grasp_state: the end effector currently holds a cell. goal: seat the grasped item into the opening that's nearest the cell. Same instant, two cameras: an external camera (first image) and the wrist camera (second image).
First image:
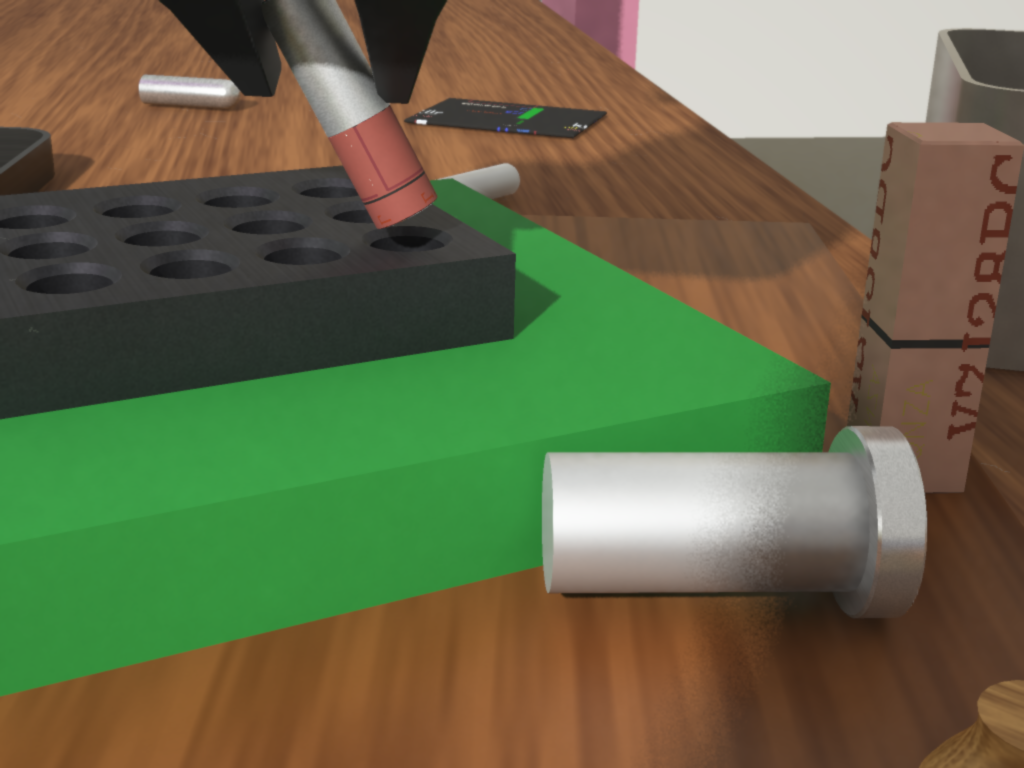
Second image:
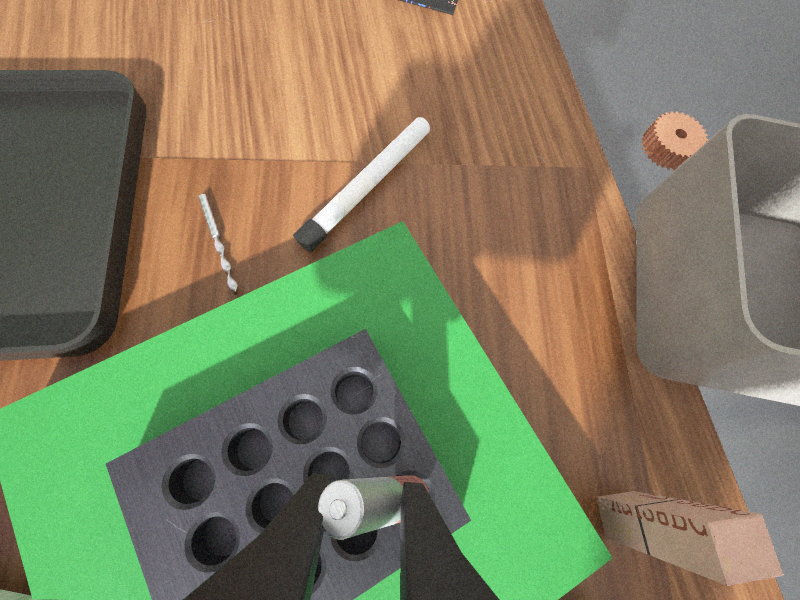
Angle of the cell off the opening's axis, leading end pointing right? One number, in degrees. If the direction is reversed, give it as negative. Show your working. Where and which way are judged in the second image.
Leading end at (411, 496)
50 mm back along its center line: (339, 509)
If it were straight, that would be at (430, 519)
The difference has a component of 90.5 px left
At about 3.85 px/mm, that's 90.5 / 3.85 = 23.5 mm
Its back end leans asin(23.5 / 50) = 28° that way, so its leading end points right
=> 28
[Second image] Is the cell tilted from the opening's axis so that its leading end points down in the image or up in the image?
down
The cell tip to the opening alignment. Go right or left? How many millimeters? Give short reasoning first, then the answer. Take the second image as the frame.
Leading end at (411, 496), opening at (410, 497)
Gap along the axis ≈ 5.1 mm
Pushed straight in, it lands at (410, 494)
Its miss has a component of 0.1 px right
Scale that way ≈ 2.64 px/mm
Offset = 0.1 / 2.64 = 0.0 mm
=> 0.0 mm
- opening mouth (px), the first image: (407, 238)
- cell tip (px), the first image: (407, 213)
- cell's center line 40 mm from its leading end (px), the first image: (313, 35)
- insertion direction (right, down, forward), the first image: [-0.03, 0.92, 0.38]
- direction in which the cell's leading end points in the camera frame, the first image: [0.45, 0.85, 0.29]
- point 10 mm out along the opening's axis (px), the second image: (412, 500)
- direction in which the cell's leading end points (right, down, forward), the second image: [0.41, 0.33, 0.85]
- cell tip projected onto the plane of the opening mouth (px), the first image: (408, 237)
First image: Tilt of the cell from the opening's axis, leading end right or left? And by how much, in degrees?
right, 28 deg
